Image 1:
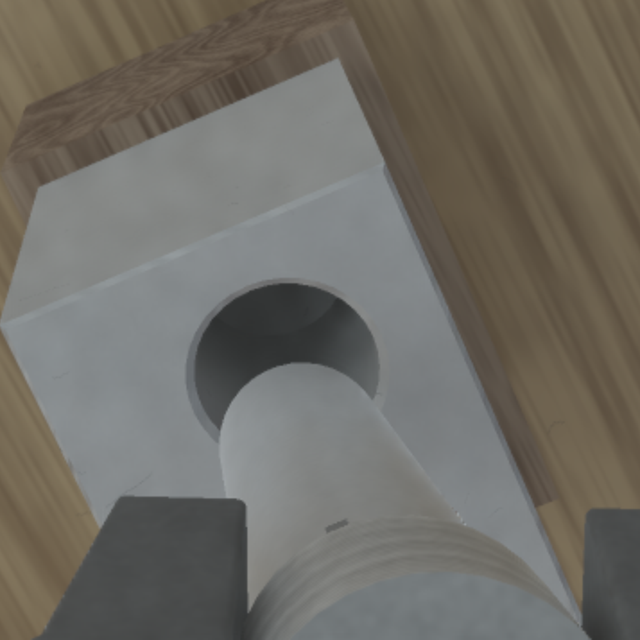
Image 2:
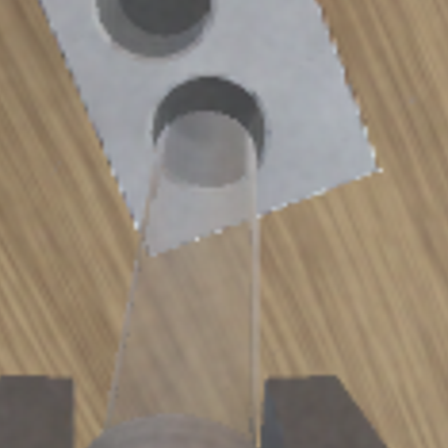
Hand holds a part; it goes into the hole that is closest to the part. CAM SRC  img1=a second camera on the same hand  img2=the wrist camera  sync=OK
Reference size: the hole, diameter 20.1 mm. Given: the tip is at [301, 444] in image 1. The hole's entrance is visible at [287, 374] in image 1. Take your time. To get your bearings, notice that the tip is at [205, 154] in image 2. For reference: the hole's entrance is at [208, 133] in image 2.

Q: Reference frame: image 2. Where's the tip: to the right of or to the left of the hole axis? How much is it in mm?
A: 0.3 mm left
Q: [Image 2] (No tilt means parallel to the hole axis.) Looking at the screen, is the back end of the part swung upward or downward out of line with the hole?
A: downward
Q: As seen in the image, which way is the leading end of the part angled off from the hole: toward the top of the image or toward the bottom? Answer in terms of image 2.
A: top
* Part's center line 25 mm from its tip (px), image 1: [325, 501]
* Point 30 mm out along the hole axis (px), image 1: [308, 504]
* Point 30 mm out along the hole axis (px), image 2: [205, 176]
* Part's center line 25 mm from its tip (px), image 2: [198, 238]
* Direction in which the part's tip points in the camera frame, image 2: [0.20, -0.45, 0.87]
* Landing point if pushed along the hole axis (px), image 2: [206, 132]
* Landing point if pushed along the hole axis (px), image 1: [290, 376]
